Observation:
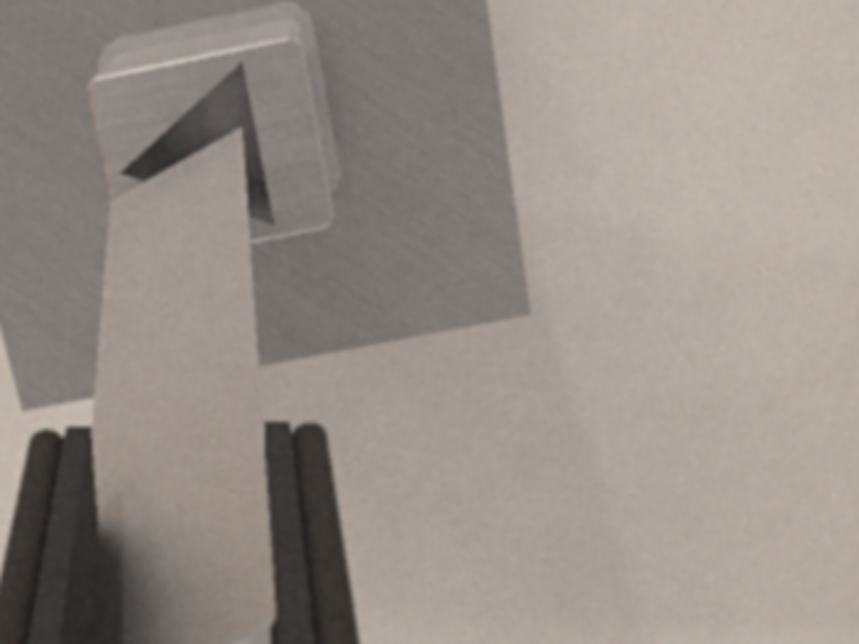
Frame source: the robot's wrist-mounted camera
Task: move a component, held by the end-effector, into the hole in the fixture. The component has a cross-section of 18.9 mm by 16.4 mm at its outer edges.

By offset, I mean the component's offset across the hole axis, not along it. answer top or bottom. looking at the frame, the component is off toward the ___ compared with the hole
bottom
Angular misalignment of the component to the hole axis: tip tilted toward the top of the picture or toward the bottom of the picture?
up
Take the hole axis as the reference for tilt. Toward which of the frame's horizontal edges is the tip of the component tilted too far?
Toward the top edge
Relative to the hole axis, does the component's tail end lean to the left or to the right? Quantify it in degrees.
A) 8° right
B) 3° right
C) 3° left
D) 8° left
B
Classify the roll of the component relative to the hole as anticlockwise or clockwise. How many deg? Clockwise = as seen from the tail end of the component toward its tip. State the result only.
clockwise, 11°
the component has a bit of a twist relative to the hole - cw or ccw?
cw
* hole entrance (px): [212, 154]
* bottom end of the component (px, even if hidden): [198, 197]
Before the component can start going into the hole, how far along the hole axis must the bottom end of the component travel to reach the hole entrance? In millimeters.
Hard to tell when looking along the axis: about 0 to 20 mm. A side view would settle it.
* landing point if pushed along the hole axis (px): [200, 190]
